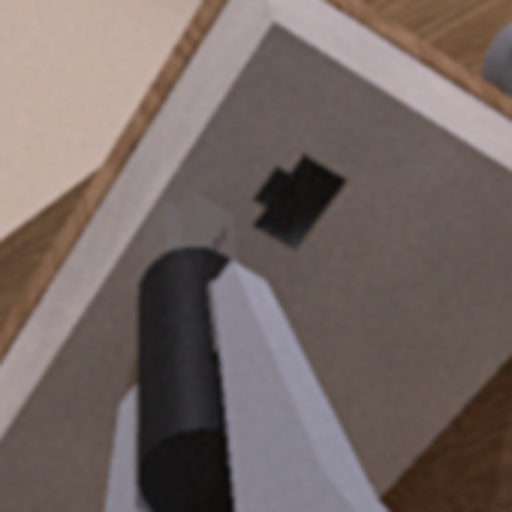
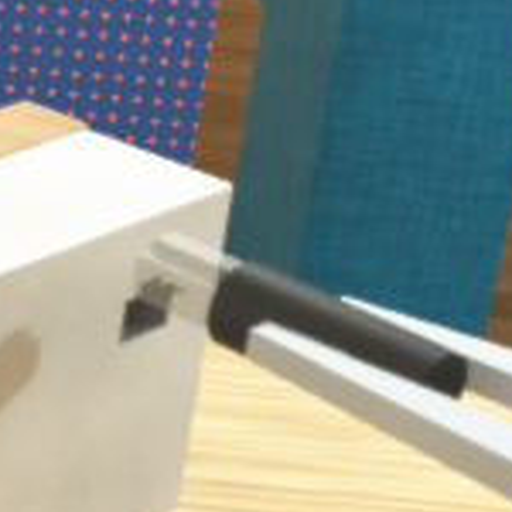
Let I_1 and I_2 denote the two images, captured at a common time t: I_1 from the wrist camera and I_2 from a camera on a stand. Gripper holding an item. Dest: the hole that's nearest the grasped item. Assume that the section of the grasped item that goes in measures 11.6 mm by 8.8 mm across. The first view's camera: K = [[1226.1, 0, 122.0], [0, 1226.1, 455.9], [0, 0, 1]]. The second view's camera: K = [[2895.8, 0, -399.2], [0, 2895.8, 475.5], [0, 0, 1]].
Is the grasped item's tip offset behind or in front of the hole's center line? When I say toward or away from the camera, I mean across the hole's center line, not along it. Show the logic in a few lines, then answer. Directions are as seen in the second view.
The second view: tip at (156, 266), hole at (146, 312)
The first view: tip at (188, 233), hole at (299, 203)
Let g be the gap along the axis, d the offset away from the second view's camera, and s the offset downward in the second view
s ≈ -7.2 mm
In the second view it looks -1.3 mm out along the axis: 0.86 g + 0.5 d = -1.3
In the first view it looks -15.5 mm across the axis (right is positive): 0.96 d + 0.27 s = -15.5
Solving: g = 6.7 mm, d = -14.1 mm
=> In front

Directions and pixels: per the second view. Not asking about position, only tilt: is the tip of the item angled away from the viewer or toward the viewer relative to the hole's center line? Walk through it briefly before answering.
If it were straight, the item would be seen about 60° from end-on
It's seen about 58° from end-on
Its back end leans 60 - 58 = 2° toward the viewer, so its tip points away from the viewer
=> Away

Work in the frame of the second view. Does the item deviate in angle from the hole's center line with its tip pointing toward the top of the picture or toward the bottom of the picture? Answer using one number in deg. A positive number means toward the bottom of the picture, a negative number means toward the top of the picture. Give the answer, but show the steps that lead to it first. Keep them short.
Tip at (156, 266)
30 mm back along its center line: (314, 338)
If it were straight, that would be at (320, 332)
The difference has a component of 7.7 px toward the bottom of the picture
At about 6.8 px/mm, that's 7.7 / 6.8 = 1.1 mm
Its back end leans asin(1.1 / 30) = 2° that way, so its tip points toward the top of the picture
=> -2
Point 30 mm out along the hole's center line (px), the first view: (325, 309)
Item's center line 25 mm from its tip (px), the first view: (194, 335)
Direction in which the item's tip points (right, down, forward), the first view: [0.01, -0.63, 0.78]
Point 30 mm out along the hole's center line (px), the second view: (303, 378)
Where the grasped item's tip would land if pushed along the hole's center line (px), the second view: (122, 253)
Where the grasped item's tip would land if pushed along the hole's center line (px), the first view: (187, 212)

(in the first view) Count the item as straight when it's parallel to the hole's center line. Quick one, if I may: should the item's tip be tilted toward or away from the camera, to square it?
Away

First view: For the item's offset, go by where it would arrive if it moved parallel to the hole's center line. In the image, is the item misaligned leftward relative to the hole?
Yes
